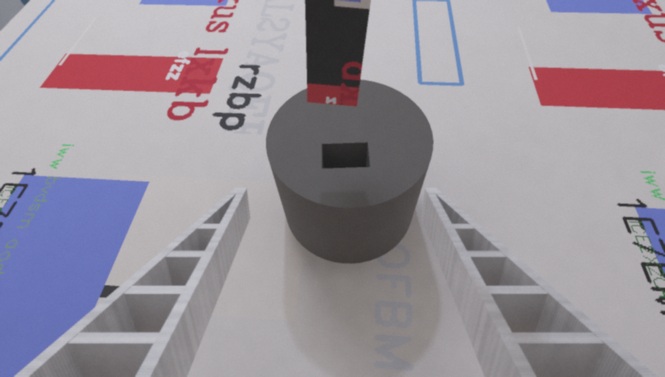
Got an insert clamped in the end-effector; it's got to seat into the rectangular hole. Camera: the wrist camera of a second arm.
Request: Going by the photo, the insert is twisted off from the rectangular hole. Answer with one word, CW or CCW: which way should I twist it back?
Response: CCW
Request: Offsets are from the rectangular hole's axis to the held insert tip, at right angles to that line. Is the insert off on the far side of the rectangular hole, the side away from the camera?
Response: Yes
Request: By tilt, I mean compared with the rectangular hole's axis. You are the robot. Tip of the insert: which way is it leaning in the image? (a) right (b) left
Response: b
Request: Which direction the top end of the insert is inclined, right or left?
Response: It is inclined to the right.
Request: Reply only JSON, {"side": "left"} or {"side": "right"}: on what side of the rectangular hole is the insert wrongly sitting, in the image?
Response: {"side": "left"}
